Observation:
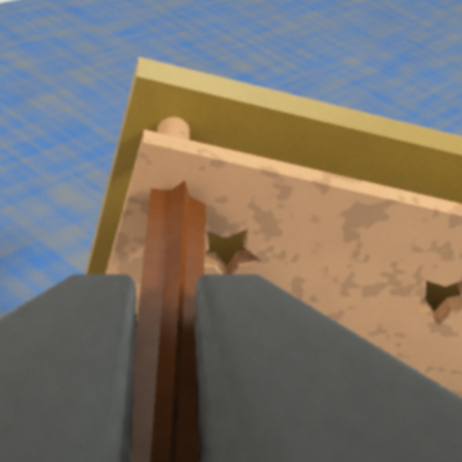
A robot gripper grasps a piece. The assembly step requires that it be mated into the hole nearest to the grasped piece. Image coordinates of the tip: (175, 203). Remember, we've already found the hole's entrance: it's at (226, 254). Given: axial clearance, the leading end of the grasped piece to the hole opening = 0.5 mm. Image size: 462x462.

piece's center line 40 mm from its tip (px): (160, 429)
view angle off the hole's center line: 37 deg
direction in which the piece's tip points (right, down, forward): [0.05, -0.70, 0.71]
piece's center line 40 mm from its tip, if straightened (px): (172, 409)
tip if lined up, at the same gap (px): (226, 256)
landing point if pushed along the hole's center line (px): (175, 201)
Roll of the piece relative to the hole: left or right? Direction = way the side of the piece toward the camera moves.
left
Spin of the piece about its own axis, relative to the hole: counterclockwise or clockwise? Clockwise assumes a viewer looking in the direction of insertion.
counterclockwise
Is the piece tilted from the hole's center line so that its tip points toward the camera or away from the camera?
toward
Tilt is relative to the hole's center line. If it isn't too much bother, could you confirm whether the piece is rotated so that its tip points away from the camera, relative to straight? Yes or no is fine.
No
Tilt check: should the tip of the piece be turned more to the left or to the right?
left
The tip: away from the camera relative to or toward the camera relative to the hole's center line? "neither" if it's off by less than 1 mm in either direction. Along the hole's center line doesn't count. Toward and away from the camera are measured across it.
toward
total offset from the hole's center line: 12.1 mm
